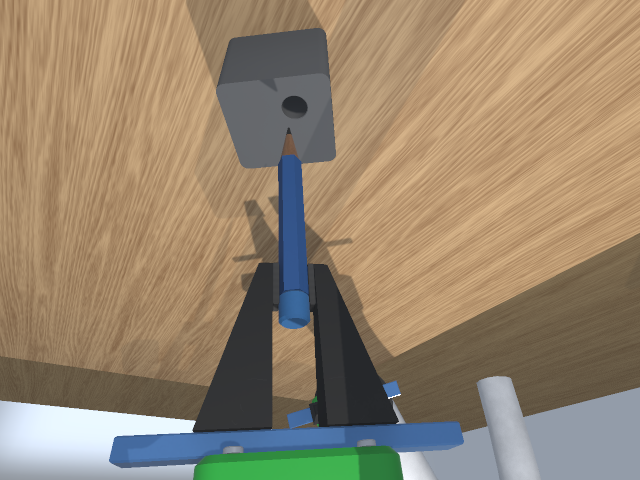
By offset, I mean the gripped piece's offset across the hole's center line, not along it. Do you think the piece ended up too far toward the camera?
Yes

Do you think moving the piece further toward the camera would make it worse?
Yes

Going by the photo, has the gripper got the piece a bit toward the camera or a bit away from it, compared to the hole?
A bit toward the camera, 0.9 mm.

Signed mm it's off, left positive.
2.5 mm

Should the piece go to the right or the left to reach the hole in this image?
The right

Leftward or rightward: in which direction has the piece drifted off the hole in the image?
Leftward

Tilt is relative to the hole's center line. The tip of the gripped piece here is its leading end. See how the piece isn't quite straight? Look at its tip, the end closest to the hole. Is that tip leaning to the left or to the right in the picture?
Left

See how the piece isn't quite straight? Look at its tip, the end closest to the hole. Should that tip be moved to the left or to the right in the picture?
Right

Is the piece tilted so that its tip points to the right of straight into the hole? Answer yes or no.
no
